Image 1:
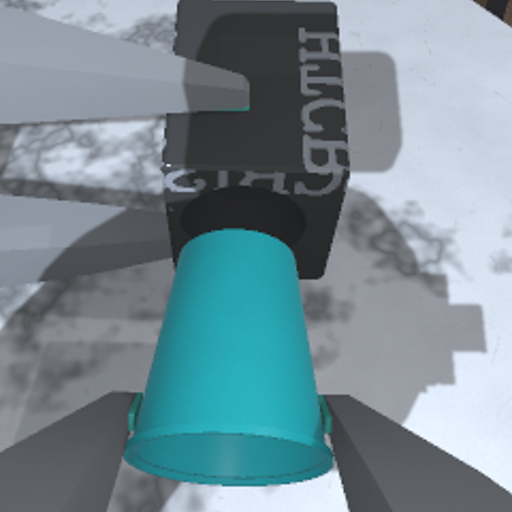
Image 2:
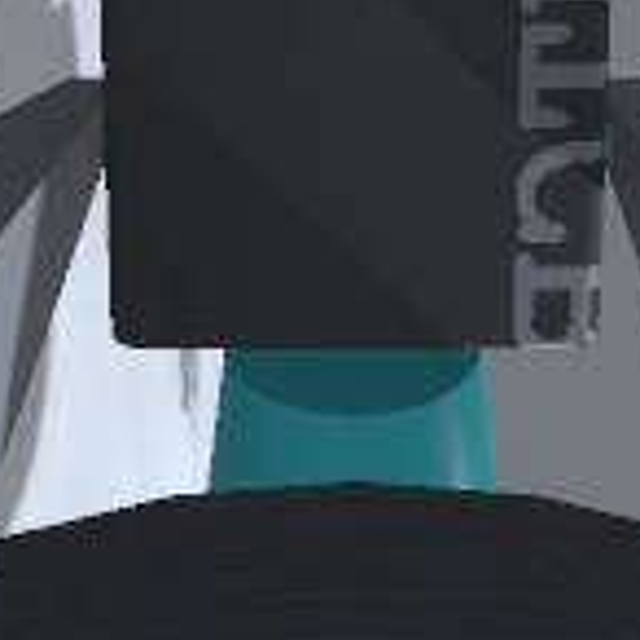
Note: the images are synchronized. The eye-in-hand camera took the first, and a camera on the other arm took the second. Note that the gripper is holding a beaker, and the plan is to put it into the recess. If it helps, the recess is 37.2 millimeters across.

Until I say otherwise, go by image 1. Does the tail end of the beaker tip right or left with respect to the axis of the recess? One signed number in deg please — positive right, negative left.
-1

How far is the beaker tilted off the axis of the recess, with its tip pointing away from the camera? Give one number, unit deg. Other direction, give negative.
0

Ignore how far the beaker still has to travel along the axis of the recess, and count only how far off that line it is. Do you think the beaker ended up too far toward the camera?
No

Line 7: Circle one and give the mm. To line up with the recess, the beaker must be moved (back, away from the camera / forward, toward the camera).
Forward, toward the camera, 3.2 mm
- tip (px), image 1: (237, 262)
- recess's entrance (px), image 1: (242, 225)
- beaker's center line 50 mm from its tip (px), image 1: (229, 429)
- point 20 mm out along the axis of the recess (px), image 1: (241, 284)
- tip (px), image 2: (353, 340)
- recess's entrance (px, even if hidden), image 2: (377, 258)
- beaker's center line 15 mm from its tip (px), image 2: (353, 445)
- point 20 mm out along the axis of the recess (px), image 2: (377, 397)
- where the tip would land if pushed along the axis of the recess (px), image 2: (353, 263)
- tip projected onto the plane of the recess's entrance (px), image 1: (237, 231)
